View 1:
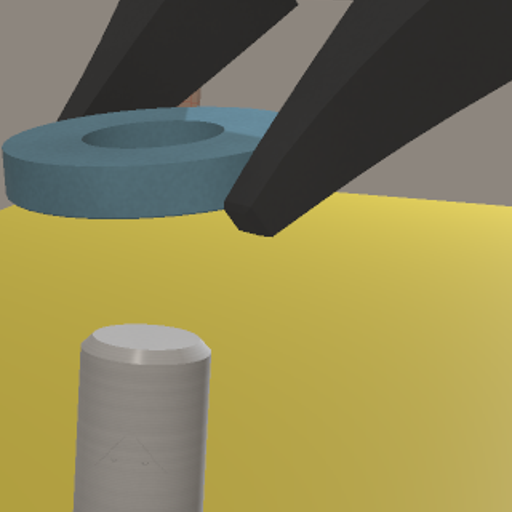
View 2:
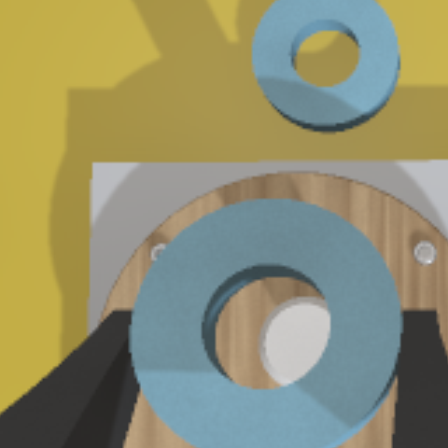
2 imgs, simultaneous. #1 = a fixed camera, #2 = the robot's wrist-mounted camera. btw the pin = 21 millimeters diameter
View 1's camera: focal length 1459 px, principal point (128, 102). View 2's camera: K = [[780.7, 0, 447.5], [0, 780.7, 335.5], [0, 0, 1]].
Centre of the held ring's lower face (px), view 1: (156, 182)
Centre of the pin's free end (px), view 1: (146, 336)
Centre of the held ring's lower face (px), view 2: (275, 335)
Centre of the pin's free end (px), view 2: (304, 343)
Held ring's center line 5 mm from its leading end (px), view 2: (269, 329)
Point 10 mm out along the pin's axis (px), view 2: (295, 340)
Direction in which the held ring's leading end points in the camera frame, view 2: [0.00, 0.21, 0.98]
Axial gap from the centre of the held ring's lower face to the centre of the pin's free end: 25 mm
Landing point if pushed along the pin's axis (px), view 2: (301, 343)
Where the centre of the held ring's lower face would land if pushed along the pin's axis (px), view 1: (148, 337)

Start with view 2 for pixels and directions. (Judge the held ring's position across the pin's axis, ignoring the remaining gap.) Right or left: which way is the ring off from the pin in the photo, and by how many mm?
Left, 1 mm

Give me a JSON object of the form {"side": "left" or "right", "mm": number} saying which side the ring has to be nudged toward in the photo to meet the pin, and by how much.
{"side": "right", "mm": 1}

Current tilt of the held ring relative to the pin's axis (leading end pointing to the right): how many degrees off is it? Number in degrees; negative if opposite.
0

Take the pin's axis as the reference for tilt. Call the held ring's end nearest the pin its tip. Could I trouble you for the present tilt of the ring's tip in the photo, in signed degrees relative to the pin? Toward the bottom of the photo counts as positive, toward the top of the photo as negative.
+8°

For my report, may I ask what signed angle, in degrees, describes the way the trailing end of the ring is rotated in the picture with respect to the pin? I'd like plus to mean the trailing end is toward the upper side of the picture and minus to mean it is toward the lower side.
+8°

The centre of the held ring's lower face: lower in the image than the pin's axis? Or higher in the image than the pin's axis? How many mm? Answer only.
0 mm

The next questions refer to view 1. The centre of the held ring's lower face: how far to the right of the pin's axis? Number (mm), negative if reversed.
0
